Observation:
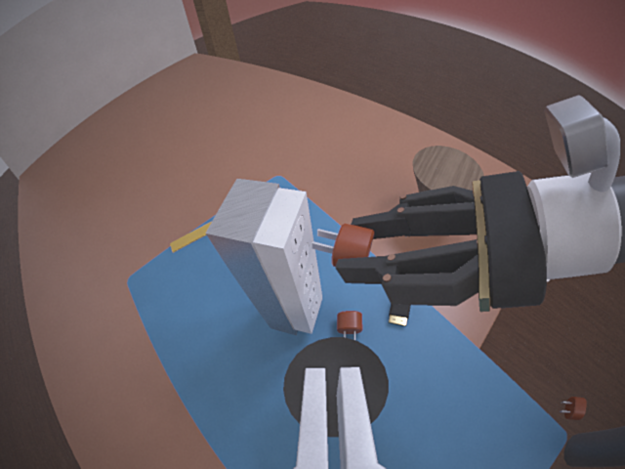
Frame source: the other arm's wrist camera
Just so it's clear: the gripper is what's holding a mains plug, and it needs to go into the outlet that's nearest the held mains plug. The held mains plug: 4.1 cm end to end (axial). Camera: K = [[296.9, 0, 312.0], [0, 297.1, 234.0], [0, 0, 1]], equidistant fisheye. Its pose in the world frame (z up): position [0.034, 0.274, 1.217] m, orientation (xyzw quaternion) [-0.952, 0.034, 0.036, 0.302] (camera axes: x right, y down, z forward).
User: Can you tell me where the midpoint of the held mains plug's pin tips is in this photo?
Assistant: (314, 238)
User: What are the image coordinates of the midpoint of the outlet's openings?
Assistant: (298, 234)
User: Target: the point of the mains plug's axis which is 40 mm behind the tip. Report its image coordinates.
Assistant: (368, 252)
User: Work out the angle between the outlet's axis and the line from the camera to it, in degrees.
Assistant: 74°
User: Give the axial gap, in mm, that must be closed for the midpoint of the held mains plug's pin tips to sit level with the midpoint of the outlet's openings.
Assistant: 12.2 mm
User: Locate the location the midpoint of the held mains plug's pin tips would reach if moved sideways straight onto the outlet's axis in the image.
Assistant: (314, 237)
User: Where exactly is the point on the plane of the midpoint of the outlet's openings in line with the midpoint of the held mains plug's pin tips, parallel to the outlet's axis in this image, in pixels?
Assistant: (298, 235)
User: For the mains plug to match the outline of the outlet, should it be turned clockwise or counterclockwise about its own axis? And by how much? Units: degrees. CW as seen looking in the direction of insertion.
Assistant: counterclockwise, 7°
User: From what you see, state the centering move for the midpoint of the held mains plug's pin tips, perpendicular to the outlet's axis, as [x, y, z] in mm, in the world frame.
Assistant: [-0.1, -0.4, 2.1]
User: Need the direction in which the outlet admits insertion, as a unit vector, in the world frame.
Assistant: [-0.95, 0.32, 0.00]
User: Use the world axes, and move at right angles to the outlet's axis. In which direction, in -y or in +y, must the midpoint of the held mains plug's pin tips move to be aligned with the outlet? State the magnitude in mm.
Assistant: -y, 0.4 mm
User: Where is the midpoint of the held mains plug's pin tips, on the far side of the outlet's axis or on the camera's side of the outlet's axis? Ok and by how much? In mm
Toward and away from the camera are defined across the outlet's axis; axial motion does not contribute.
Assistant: Hard to tell from this view: somewhere between 6.0 mm to the camera's side and 6.0 mm to the far side. I'd look again from closer, or from another side.
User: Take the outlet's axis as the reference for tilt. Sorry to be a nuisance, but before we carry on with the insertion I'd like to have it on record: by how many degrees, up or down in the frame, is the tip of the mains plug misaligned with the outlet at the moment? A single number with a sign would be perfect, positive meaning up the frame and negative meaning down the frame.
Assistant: +3°
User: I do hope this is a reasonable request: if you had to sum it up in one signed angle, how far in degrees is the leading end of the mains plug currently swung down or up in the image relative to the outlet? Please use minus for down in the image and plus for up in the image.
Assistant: +3°
